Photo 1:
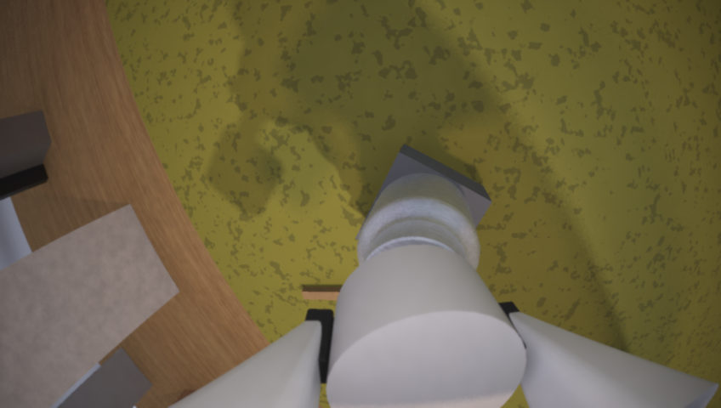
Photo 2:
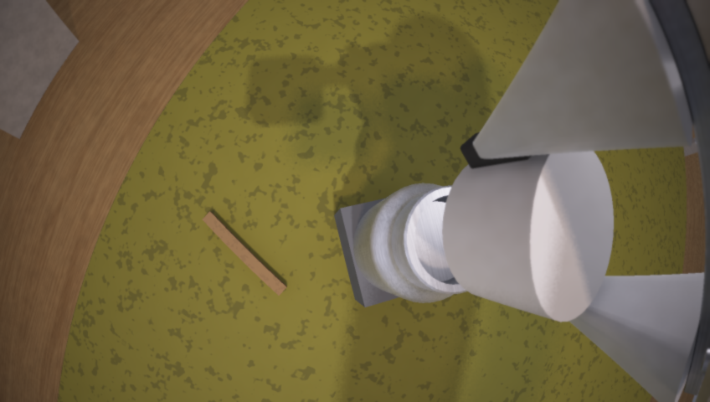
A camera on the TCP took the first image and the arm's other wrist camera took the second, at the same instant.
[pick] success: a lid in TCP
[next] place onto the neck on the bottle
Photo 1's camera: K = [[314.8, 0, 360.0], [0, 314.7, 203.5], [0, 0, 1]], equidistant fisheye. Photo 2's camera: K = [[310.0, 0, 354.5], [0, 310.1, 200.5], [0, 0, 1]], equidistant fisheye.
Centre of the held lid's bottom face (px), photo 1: (411, 313)
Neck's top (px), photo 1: (413, 288)
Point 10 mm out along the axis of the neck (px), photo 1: (411, 304)
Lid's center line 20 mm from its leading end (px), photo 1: (422, 358)
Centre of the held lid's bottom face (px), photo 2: (497, 226)
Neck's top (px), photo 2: (456, 239)
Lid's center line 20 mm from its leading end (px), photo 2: (547, 229)
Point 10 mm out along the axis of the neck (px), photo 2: (469, 237)
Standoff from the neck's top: 21 mm
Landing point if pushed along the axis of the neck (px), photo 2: (465, 232)
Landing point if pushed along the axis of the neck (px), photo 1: (416, 277)
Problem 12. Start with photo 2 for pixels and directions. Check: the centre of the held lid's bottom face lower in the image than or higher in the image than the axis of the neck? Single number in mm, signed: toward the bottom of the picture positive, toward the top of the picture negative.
-2
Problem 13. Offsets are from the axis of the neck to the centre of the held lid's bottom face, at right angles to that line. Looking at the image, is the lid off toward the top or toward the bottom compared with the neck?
It's off toward the top of the image.
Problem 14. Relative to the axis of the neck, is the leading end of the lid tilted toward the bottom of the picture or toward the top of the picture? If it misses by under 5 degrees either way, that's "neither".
Up
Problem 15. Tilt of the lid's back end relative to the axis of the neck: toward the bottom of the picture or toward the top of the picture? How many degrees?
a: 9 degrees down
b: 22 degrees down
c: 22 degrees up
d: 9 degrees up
a
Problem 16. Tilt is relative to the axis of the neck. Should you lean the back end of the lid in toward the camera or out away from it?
toward
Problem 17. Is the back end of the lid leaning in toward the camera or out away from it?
away
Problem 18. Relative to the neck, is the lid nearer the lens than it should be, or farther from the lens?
Farther
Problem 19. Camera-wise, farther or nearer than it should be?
Farther
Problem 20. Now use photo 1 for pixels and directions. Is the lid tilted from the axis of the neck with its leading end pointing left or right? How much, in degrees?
13 degrees left
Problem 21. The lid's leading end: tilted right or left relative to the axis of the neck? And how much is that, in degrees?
13 degrees left
